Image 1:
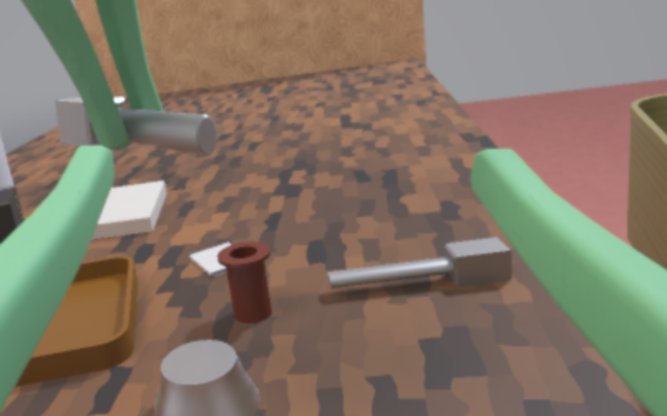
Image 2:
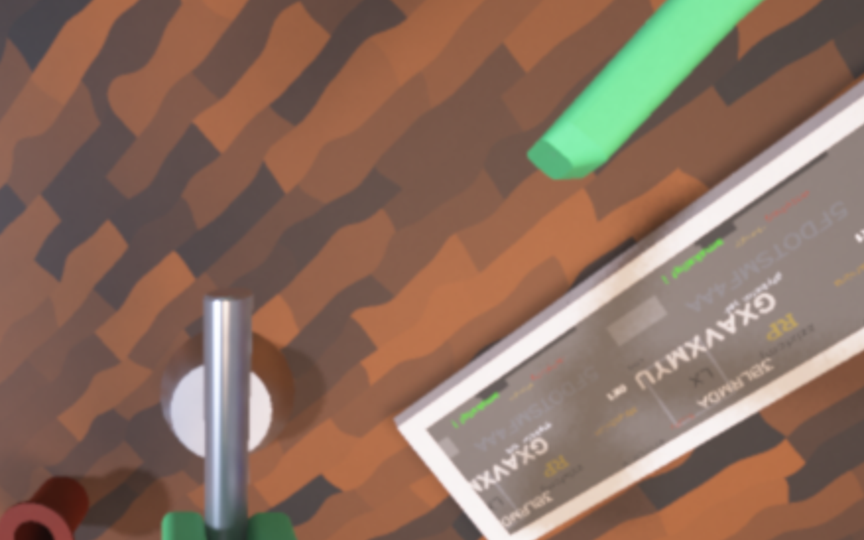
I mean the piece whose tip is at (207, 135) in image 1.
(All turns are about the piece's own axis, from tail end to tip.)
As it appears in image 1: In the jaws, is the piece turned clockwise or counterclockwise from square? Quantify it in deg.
clockwise, 16.5°
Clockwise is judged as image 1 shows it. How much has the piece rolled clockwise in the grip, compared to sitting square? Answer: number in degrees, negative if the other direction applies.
+16.5
